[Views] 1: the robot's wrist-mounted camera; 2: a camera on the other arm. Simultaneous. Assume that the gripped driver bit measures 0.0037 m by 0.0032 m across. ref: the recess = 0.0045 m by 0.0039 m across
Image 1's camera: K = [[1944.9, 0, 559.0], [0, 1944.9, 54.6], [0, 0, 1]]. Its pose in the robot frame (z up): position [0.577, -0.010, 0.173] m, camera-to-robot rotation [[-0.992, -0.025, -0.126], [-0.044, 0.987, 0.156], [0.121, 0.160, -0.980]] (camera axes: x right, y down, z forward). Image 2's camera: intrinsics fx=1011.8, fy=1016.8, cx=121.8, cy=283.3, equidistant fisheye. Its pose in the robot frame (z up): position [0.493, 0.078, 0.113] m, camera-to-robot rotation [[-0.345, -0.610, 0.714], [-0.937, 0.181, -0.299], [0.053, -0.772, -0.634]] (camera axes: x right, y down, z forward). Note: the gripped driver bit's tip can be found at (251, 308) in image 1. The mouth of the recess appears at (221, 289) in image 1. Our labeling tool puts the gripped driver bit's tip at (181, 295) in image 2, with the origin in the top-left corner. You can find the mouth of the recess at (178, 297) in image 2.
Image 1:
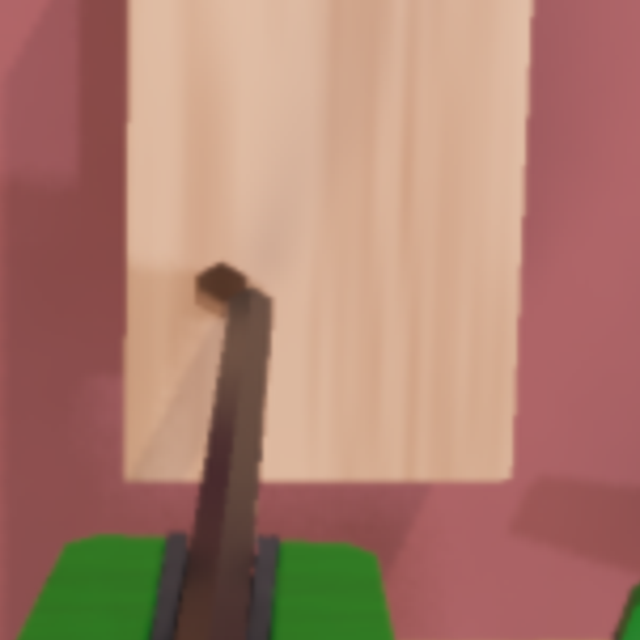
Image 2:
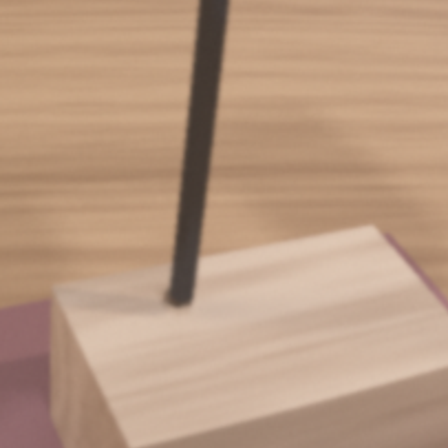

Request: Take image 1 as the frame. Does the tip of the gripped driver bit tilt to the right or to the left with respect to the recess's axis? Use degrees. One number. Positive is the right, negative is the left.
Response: 0
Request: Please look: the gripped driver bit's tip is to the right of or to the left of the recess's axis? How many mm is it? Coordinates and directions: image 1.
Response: right, 2 mm
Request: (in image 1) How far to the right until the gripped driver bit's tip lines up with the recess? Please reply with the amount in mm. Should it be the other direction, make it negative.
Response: -2
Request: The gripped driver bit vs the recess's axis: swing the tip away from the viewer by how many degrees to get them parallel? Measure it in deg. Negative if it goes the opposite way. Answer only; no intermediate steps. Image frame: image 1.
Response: 0
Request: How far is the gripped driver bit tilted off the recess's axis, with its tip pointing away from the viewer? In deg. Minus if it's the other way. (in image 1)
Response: 0
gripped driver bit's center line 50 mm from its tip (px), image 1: (216, 600)
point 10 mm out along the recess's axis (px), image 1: (214, 329)
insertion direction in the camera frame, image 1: [-0.12, -0.16, 0.98]
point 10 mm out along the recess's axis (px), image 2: (185, 236)
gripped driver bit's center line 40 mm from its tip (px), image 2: (214, 3)
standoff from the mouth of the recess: 3 mm
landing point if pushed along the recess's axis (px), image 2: (179, 310)
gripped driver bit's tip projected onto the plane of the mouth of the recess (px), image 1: (252, 299)
